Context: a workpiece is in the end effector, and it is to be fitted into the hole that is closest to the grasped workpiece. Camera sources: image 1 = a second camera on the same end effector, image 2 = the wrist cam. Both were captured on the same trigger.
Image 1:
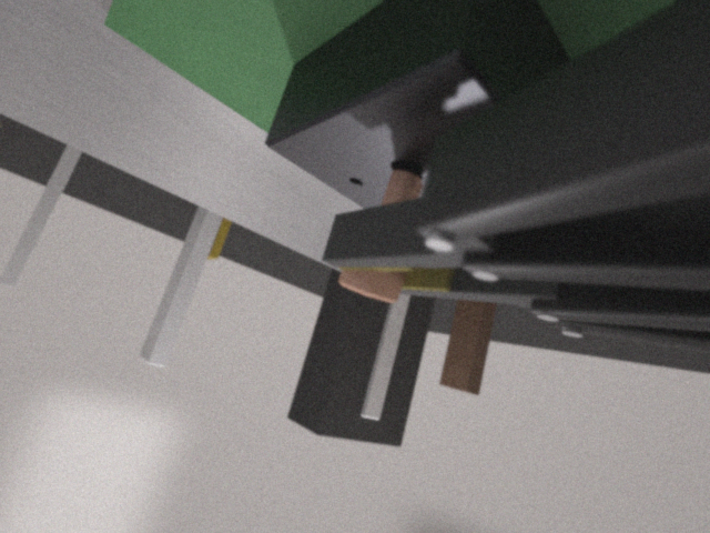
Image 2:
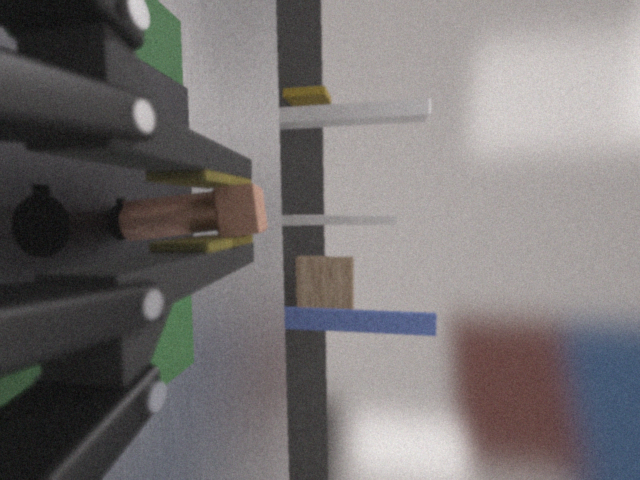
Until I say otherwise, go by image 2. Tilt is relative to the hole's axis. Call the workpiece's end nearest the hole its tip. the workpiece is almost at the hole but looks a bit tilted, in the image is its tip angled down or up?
its tip is angled down.

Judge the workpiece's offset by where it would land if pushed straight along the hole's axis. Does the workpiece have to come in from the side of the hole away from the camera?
No

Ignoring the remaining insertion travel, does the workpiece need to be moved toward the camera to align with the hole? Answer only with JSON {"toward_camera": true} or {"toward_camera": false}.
{"toward_camera": false}

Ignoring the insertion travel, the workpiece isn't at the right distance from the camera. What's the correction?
Move it farther from the camera.

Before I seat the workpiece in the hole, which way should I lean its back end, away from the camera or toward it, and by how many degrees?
Toward the camera, by 12 degrees.
